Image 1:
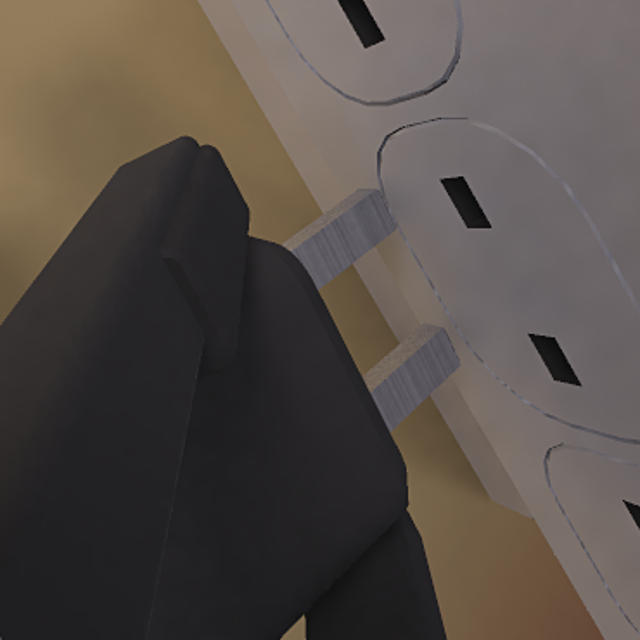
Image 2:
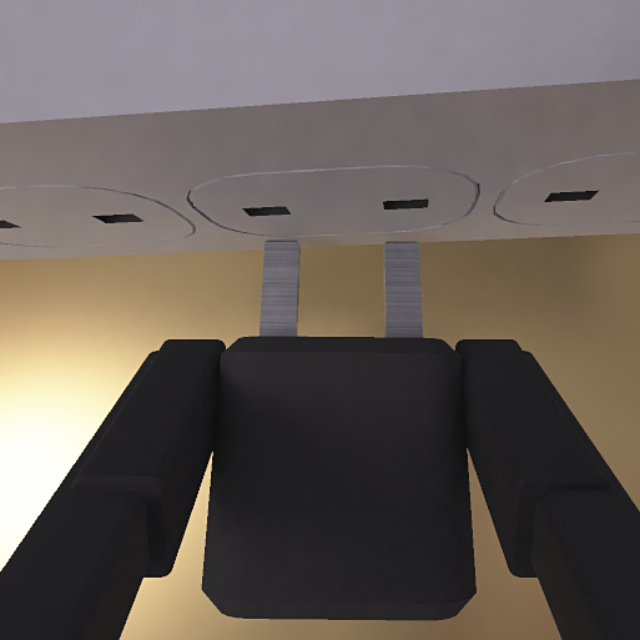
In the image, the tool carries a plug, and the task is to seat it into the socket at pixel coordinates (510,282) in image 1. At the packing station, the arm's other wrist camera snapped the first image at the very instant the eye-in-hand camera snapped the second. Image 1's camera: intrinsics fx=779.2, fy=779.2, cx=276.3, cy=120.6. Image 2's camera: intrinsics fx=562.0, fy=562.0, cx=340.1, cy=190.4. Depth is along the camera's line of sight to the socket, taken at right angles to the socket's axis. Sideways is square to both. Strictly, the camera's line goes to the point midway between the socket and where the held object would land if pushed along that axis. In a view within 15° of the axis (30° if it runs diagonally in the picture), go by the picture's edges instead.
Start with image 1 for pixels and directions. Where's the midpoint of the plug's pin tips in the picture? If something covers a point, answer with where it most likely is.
[412, 275]

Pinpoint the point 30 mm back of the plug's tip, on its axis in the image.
[244, 414]

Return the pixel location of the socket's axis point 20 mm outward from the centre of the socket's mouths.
[390, 389]

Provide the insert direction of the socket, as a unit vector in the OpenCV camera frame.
[0.77, -0.49, 0.41]

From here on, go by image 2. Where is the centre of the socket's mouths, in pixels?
[335, 208]

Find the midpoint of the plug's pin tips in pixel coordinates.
[341, 243]

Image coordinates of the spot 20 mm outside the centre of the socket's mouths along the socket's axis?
[337, 339]

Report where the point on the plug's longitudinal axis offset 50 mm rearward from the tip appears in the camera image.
[339, 554]

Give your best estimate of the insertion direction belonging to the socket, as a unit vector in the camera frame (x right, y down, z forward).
[-0.02, -0.95, 0.32]

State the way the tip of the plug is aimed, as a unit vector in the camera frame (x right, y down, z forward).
[0.01, -0.93, 0.36]

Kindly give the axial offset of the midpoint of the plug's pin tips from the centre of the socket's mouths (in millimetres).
1.4 mm

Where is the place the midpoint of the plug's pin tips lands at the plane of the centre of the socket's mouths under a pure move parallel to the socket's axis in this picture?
[341, 235]

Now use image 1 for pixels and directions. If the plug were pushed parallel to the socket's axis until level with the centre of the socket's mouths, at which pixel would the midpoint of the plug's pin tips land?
[420, 269]

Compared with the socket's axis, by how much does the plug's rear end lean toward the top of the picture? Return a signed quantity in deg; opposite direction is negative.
0

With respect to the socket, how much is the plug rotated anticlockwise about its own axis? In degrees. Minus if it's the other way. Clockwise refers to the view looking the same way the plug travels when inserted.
-7

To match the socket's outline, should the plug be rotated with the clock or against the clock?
against

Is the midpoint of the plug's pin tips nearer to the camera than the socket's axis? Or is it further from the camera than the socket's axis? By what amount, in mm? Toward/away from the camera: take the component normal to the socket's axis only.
Further, 15.9 mm

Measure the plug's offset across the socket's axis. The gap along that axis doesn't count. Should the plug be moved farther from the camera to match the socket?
No

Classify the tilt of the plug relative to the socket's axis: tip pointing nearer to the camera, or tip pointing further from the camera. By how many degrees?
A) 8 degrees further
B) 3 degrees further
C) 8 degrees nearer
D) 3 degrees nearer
B

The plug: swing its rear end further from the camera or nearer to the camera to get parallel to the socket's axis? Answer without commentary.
Further

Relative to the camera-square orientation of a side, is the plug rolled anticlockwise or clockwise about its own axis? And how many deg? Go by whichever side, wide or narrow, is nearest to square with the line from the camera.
Clockwise, 28 degrees
